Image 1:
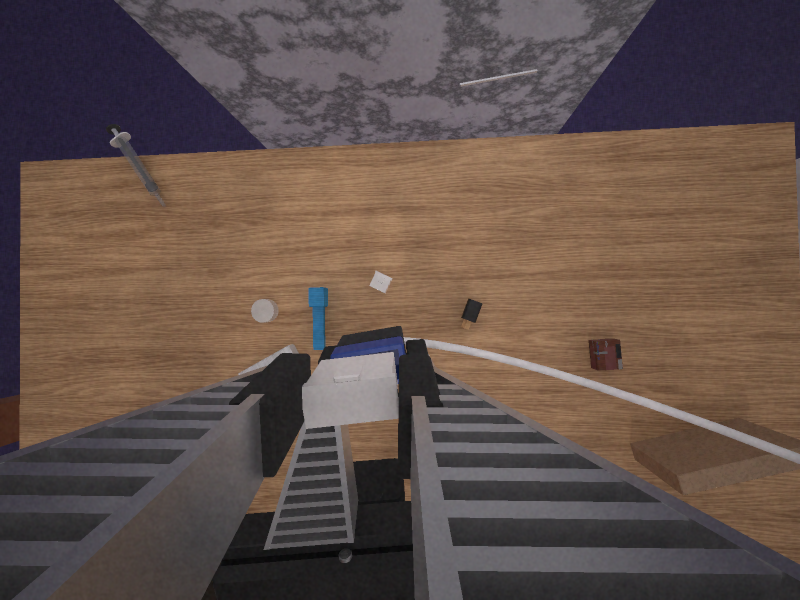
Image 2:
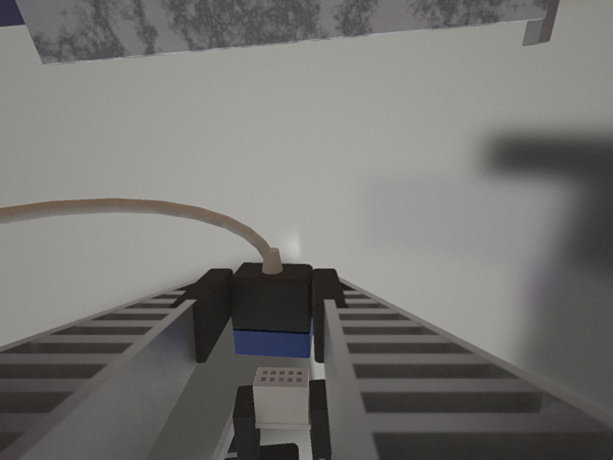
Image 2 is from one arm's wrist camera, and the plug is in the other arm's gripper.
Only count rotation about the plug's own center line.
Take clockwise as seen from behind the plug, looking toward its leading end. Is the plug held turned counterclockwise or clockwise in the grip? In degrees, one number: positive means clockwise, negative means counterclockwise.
-7.5
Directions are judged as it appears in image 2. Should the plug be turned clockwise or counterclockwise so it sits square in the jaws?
counterclockwise
